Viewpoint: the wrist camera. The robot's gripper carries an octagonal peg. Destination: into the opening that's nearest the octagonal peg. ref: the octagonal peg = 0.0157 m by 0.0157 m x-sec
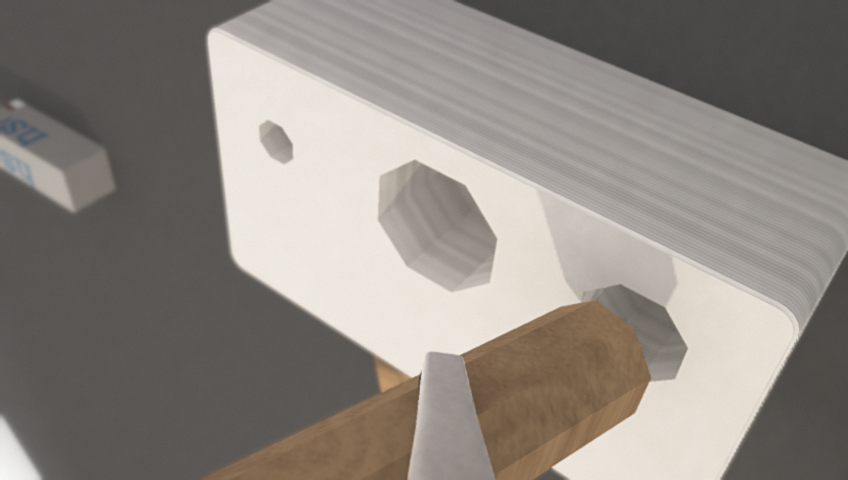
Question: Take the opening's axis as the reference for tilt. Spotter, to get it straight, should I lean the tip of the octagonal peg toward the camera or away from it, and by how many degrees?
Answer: Toward the camera, 6°
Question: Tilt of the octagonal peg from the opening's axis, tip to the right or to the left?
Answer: right
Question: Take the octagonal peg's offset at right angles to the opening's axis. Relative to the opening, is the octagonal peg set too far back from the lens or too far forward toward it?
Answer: Too far forward toward the lens, 0.9 mm.
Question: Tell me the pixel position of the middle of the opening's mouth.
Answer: [628, 335]
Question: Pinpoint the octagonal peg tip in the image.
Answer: [600, 356]
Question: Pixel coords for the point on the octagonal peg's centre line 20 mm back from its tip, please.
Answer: [495, 415]
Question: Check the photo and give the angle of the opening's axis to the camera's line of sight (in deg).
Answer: 47
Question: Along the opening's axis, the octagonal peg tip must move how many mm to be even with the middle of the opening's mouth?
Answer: 7.1 mm
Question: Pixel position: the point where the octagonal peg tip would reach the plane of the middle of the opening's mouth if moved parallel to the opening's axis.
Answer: [624, 326]
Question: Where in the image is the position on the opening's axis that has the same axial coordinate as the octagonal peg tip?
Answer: [605, 365]
